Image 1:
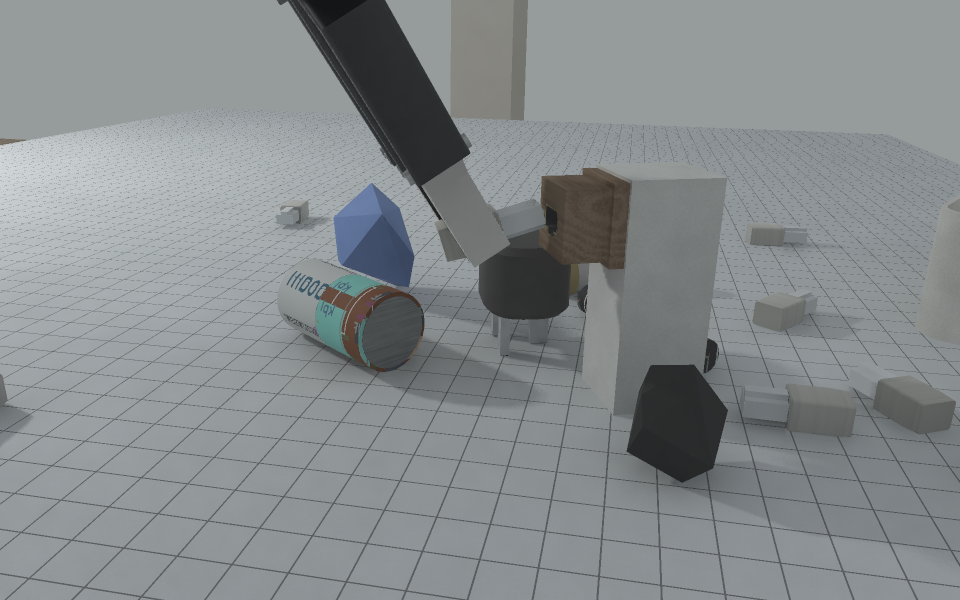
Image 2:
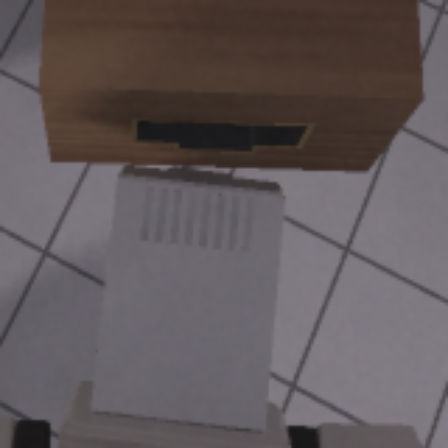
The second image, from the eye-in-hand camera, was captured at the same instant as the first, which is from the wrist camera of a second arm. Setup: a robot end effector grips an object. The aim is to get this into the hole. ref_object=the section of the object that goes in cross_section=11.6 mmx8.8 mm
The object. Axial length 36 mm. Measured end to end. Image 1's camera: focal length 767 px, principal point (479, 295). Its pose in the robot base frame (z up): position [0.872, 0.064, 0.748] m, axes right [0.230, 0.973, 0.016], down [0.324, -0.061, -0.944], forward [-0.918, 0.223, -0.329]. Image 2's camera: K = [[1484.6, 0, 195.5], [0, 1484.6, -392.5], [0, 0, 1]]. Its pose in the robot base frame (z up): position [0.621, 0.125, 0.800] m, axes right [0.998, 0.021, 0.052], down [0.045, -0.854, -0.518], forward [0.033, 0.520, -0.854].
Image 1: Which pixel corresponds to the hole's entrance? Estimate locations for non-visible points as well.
(551, 219)

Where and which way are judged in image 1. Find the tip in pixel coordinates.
(540, 210)

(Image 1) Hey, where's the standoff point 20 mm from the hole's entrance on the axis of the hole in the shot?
(495, 221)

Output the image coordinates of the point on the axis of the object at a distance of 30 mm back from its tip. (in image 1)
(456, 236)

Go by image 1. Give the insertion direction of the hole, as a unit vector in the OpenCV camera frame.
[0.97, -0.06, 0.22]

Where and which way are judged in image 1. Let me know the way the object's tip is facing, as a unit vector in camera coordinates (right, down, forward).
[0.95, -0.30, 0.05]

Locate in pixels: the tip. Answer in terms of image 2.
(201, 178)

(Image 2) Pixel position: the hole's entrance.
(219, 133)

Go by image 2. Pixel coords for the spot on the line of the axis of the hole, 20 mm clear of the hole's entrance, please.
(215, 445)

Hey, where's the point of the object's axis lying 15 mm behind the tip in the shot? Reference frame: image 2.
(177, 411)

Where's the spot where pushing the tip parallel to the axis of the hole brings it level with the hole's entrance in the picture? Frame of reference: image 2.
(202, 124)

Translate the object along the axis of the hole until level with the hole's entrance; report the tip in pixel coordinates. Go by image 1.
(550, 210)

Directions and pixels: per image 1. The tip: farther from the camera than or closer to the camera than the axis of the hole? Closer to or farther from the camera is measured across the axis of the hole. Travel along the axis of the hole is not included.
farther

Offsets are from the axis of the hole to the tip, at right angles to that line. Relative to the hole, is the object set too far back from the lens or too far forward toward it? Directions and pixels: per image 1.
Too far back from the lens, 1 mm.

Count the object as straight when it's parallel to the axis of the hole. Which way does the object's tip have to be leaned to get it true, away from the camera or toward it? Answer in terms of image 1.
Away

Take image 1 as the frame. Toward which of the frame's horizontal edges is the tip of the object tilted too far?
Toward the top edge

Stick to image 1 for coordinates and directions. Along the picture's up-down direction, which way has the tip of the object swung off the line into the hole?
Upward

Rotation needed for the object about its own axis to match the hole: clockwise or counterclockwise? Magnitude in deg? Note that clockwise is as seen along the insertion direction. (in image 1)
clockwise, 2°
